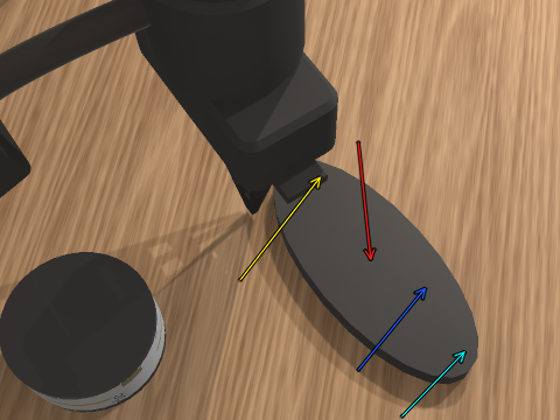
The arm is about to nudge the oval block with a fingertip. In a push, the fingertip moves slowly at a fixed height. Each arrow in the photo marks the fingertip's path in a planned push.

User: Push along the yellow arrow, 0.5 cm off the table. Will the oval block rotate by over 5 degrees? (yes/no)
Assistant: yes
